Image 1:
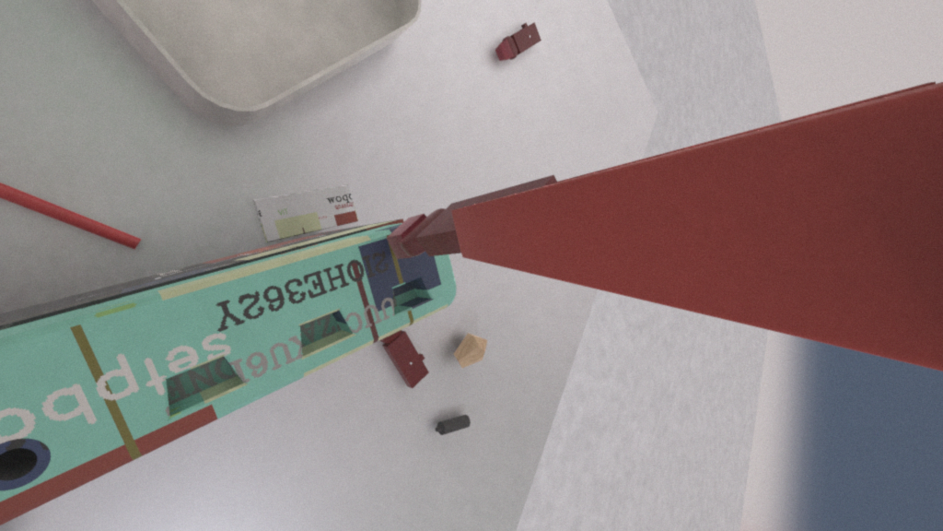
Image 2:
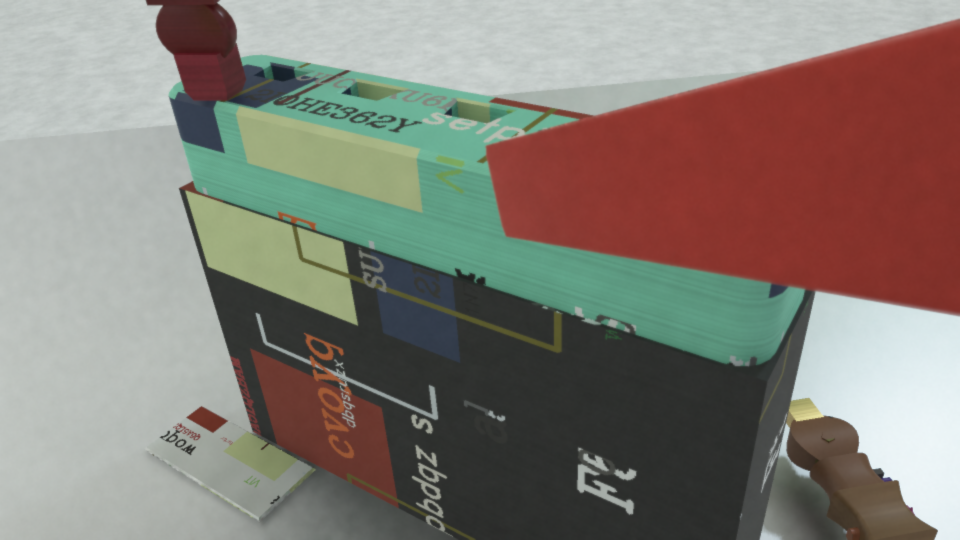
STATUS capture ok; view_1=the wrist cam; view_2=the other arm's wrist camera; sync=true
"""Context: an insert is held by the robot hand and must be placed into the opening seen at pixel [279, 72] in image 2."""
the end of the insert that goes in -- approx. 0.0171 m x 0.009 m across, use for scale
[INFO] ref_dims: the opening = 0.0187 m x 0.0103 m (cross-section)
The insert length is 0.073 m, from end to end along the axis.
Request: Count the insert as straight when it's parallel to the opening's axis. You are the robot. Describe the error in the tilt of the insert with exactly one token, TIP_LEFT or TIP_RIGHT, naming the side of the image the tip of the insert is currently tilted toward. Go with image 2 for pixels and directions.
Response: TIP_RIGHT

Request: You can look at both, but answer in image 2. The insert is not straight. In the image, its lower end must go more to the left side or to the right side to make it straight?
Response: left

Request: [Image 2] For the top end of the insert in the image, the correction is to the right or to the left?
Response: right

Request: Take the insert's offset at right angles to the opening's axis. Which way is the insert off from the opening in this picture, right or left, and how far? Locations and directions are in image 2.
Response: Left, 19.9 mm

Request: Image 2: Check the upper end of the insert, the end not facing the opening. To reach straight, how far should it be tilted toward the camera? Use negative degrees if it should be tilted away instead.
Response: -3°

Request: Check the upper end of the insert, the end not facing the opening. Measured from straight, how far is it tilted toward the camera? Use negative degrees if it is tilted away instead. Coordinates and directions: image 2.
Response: 3°

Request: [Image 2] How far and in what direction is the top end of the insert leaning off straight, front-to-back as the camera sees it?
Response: 3° toward the camera

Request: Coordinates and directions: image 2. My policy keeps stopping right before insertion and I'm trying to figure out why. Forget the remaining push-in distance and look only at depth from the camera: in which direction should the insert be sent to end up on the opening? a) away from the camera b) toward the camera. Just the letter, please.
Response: a

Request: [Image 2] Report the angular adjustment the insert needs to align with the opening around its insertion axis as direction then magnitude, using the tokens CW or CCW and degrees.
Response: CW 23

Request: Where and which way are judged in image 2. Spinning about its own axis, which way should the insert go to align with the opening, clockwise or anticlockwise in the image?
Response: It should go clockwise.
